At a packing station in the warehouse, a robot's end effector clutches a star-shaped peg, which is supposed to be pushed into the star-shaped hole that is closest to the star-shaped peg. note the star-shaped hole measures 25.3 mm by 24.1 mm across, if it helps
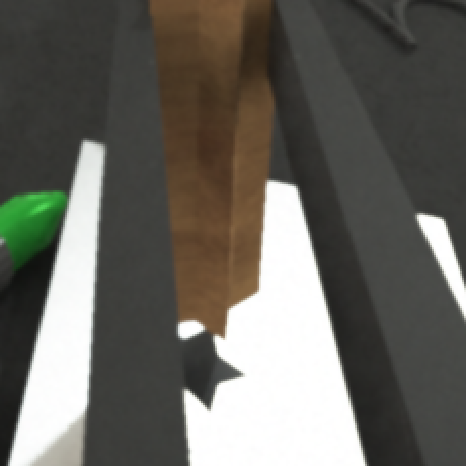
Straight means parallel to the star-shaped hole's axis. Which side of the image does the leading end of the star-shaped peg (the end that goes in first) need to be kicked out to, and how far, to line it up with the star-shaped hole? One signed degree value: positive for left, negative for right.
11°

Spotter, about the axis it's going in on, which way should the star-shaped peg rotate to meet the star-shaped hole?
Clockwise

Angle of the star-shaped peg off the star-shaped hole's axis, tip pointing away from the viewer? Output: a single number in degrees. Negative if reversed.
+8

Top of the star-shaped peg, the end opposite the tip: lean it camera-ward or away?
Away

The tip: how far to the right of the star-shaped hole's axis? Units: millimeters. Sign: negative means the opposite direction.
-3.1

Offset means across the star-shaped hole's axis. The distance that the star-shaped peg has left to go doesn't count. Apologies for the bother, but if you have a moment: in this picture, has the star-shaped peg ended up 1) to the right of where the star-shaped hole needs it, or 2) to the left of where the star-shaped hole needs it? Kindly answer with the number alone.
2

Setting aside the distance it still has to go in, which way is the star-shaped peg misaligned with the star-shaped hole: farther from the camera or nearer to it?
Nearer

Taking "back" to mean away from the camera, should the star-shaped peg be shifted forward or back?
back

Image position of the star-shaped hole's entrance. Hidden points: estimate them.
[194, 363]

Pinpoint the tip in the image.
[201, 297]

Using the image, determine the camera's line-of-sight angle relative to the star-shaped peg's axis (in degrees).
40°

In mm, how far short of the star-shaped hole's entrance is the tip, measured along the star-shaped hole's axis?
25.1 mm

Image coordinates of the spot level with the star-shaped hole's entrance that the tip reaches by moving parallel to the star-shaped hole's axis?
[175, 376]

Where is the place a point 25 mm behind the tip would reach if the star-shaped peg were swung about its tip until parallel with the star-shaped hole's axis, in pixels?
[231, 208]

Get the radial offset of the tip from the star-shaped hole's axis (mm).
6.3 mm
